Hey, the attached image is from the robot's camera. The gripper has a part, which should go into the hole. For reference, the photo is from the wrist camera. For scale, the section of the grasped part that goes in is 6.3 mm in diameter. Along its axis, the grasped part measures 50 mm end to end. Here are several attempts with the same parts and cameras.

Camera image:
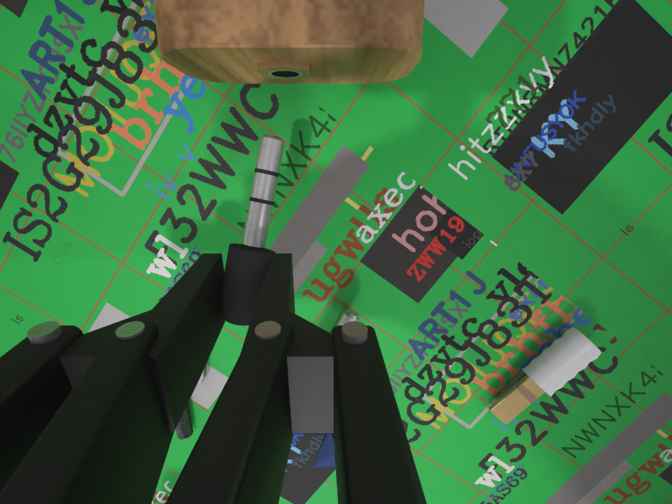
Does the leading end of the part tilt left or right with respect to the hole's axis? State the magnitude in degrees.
Right, 13°
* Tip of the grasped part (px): (273, 136)

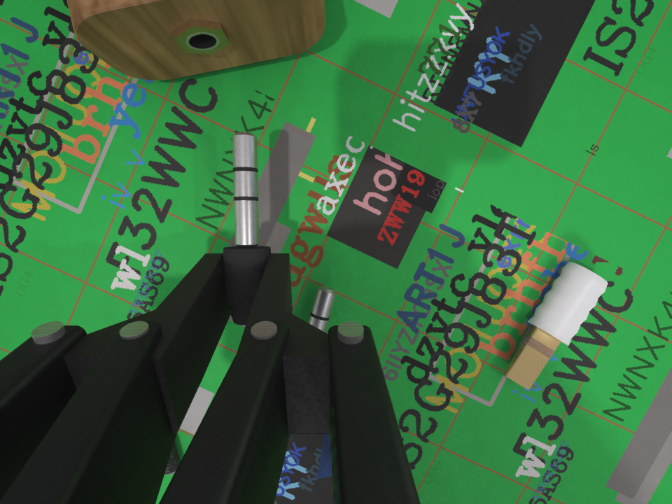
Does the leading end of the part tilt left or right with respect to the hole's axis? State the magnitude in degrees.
Right, 10°
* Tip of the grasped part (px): (244, 133)

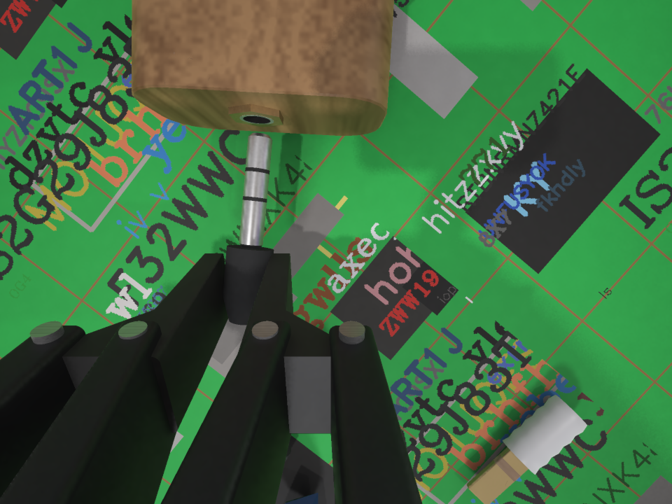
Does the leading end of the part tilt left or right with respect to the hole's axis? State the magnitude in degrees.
Right, 3°
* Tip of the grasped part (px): (260, 134)

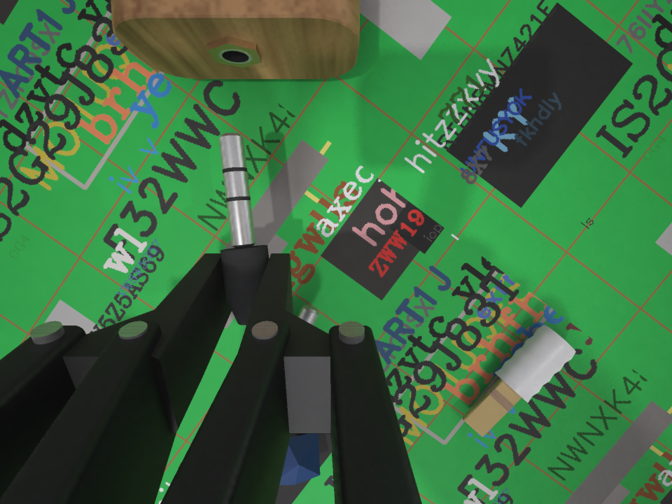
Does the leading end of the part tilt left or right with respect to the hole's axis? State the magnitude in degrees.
Left, 5°
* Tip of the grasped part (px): (230, 134)

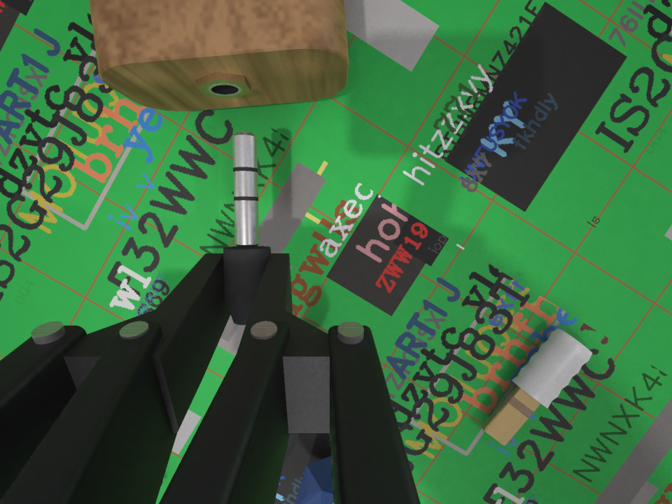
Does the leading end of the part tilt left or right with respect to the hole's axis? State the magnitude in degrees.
Right, 5°
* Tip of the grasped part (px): (244, 133)

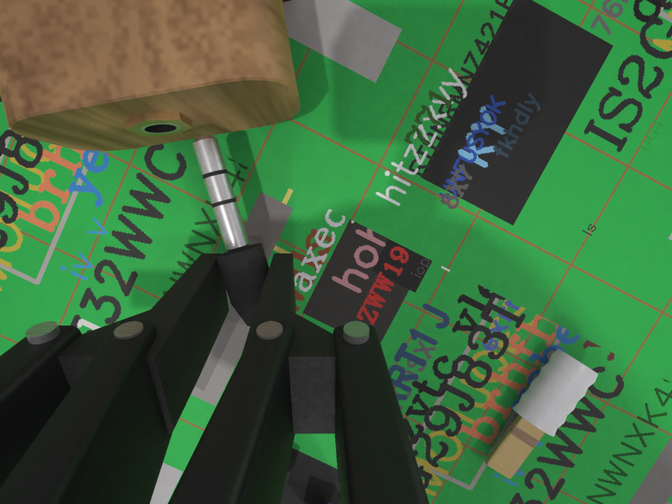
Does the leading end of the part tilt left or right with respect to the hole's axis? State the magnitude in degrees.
Left, 6°
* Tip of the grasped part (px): (203, 137)

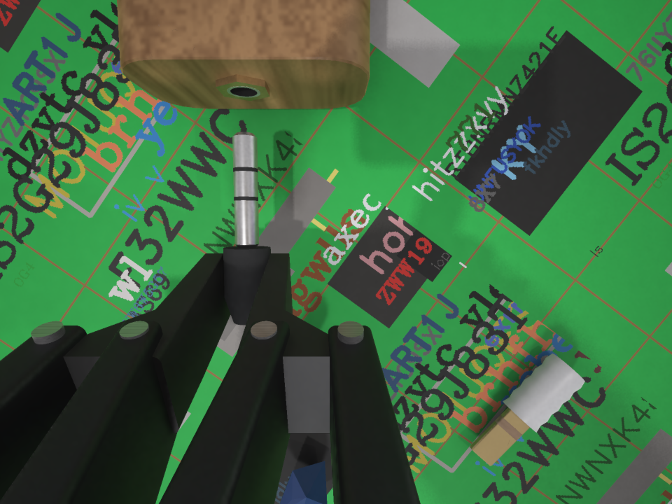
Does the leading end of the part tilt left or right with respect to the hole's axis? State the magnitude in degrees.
0°
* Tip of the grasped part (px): (244, 133)
